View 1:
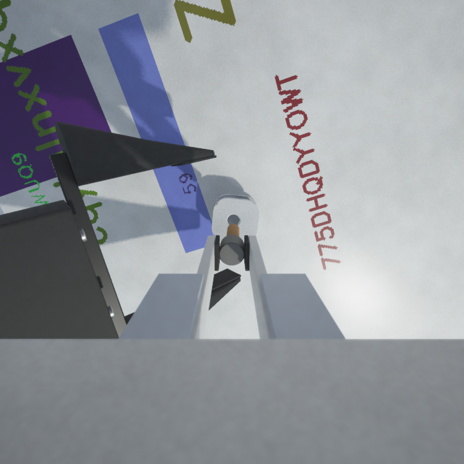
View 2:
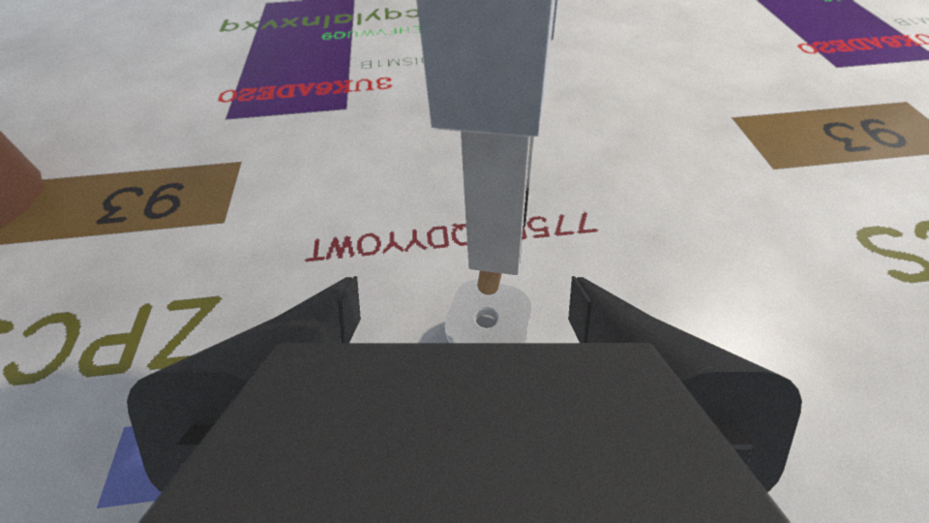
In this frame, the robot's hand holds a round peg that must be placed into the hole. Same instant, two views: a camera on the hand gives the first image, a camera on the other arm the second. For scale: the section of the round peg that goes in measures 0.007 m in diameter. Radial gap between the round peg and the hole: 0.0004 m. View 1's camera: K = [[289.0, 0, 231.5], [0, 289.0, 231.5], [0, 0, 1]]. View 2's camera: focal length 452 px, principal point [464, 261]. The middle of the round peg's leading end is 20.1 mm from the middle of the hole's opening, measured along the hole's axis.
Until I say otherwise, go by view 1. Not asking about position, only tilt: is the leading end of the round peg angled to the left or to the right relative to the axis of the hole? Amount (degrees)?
Right, 1 deg
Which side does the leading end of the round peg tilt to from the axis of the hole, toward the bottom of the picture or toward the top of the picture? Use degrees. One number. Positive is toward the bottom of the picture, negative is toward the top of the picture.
-5
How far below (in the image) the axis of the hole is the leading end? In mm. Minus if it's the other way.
0
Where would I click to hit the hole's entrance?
[233, 220]
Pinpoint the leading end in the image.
[233, 229]
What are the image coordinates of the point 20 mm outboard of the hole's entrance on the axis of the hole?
[233, 229]
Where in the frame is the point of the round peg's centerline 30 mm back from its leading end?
[231, 252]
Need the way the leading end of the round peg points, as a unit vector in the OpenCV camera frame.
[0.03, -0.37, 0.93]
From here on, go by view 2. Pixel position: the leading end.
[488, 285]
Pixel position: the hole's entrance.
[486, 317]
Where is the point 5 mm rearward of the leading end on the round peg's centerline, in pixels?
[489, 277]
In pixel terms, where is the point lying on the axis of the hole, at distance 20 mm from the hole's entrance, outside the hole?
[487, 285]
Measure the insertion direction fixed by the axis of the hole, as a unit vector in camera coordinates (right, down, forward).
[0.02, 0.61, 0.79]
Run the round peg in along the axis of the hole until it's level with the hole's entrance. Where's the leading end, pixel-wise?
[486, 317]
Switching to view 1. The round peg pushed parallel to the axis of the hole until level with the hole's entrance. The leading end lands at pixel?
[233, 220]
